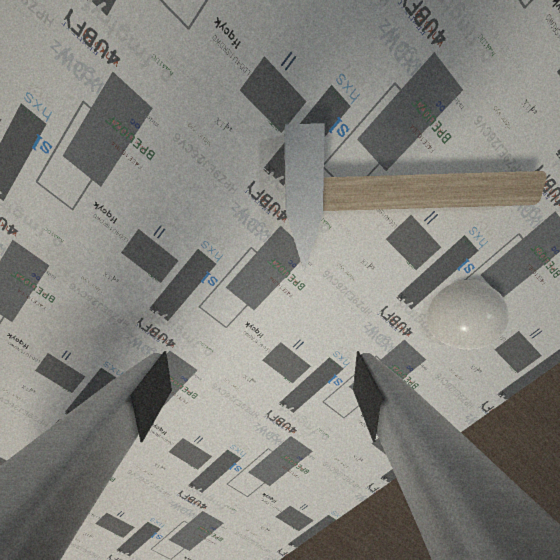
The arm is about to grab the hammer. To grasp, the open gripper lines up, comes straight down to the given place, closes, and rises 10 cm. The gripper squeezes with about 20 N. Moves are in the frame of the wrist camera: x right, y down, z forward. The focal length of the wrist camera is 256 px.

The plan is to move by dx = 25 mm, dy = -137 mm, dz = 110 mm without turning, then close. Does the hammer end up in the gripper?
Yes

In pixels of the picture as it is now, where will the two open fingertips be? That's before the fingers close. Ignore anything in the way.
(260, 148) and (345, 148)

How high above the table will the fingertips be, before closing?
14 mm

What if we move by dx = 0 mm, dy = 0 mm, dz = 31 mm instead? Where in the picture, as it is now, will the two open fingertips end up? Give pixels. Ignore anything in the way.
(197, 348) and (335, 348)

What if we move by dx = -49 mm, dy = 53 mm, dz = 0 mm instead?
(32, 517) and (218, 516)

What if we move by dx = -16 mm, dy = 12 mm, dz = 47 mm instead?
(176, 362) and (299, 362)

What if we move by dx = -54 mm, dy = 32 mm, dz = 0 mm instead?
(20, 459) and (206, 459)
